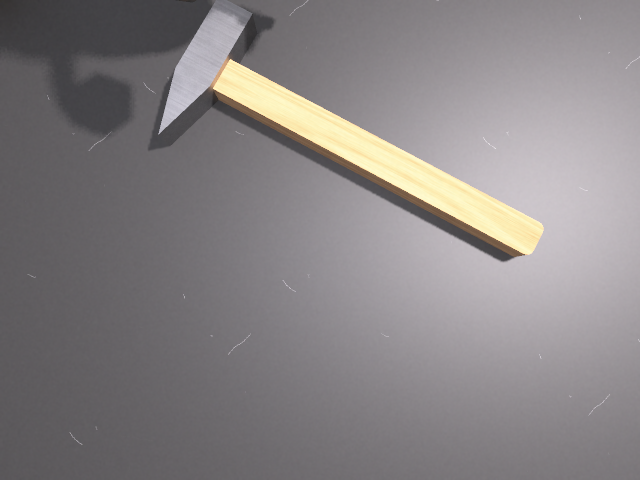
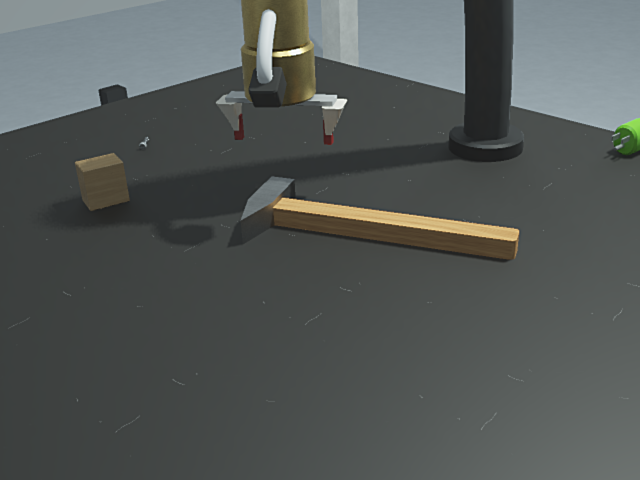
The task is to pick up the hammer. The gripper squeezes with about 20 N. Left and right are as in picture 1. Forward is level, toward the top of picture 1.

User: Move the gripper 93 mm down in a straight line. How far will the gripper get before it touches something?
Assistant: About 59 mm
